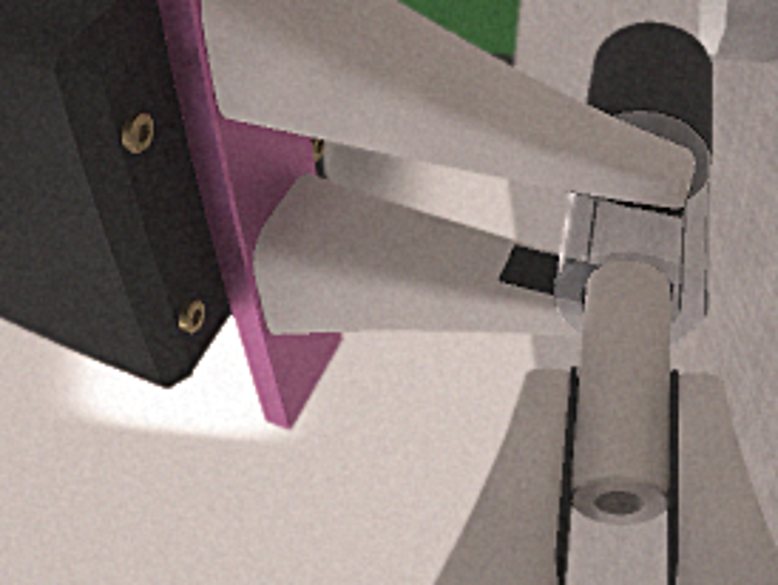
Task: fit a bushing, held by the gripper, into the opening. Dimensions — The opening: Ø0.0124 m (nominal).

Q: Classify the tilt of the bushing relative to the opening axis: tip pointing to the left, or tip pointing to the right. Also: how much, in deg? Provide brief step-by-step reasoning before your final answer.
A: Tip at [628, 289]
20 mm back along its center line: [622, 429]
If it were straight, that would be at [614, 429]
The difference has a component of 8.3 px to the right
At about 9.56 px/mm, that's 8.3 / 9.56 = 0.9 mm
Its tail end leans asin(0.9 / 20) = 3° that way, so its tip points to the left
Final answer: Left, 3 deg
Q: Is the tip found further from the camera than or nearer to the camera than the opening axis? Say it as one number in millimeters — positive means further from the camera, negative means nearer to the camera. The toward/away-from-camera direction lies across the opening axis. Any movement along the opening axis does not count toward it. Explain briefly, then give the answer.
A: Tip at [628, 289], opening at [630, 303]
Gap along the axis ≈ 1.6 mm
Pushed straight in, it lands at [629, 278]
Its miss has a component of 24.1 px nearer to the camera
Scale that way ≈ 5.4 px/mm
Offset = 24.1 / 5.4 = 4.5 mm
Final answer: -4.5
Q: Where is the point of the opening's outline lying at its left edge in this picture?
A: [580, 298]
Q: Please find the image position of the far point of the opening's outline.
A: [627, 334]
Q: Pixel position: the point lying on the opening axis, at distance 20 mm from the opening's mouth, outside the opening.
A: [617, 439]
